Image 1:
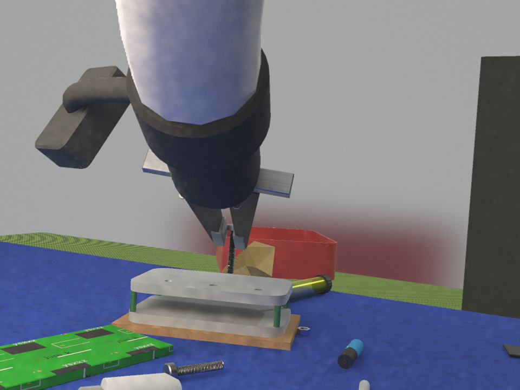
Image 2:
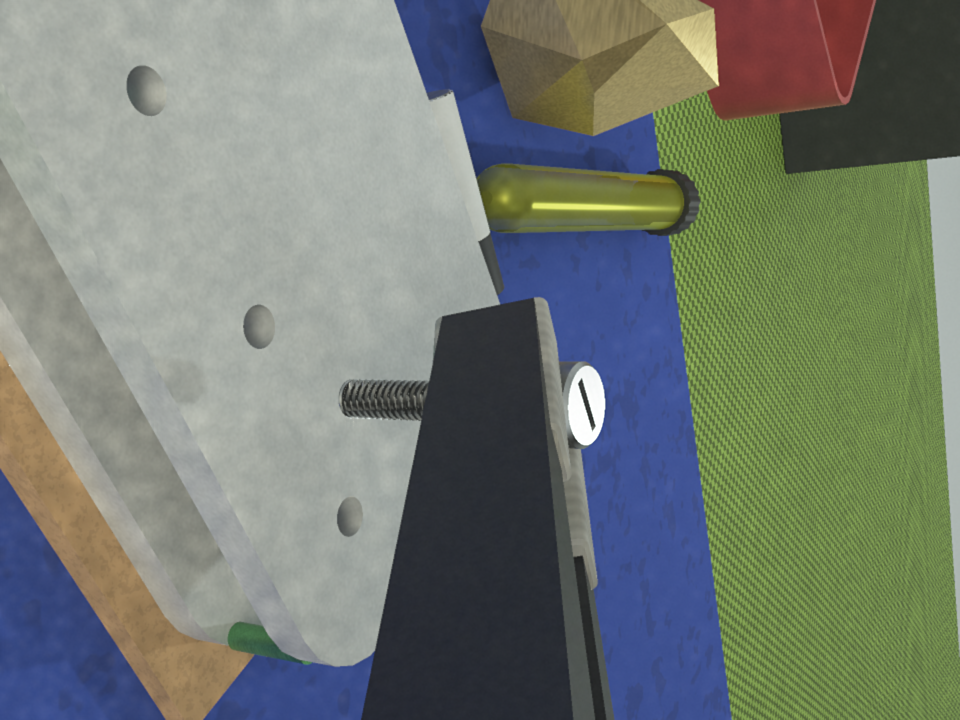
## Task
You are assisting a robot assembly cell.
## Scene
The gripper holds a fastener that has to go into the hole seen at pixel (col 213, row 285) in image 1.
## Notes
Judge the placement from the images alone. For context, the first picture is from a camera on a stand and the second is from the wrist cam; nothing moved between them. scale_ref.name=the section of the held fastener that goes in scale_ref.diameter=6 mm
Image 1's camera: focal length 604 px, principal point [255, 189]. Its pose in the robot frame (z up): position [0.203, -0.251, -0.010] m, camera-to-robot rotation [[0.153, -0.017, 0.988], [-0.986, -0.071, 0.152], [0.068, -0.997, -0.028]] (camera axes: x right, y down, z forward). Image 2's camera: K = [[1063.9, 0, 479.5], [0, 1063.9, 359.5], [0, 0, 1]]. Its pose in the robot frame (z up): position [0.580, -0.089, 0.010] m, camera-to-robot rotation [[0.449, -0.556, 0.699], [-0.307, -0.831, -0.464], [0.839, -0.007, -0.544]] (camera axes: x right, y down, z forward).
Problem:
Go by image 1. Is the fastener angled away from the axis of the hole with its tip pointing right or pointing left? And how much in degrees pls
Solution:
left, 1°
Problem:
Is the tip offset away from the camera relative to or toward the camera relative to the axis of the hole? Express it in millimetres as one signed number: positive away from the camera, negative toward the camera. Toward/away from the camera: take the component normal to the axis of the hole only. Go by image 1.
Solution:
-2.1
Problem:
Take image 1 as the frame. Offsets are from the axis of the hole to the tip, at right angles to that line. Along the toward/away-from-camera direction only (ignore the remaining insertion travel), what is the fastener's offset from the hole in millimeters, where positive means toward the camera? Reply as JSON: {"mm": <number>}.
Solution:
{"mm": 2.1}
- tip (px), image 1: [230, 273]
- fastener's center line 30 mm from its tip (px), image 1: [233, 236]
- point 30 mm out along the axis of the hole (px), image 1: [215, 248]
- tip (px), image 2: [349, 398]
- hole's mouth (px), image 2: [259, 326]
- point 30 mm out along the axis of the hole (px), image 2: [422, 321]
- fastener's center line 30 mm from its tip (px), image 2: [522, 403]
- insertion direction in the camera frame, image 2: [-0.84, 0.01, 0.54]
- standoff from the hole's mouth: 10.8 mm
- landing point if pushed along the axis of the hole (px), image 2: [296, 397]
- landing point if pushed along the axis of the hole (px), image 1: [229, 286]
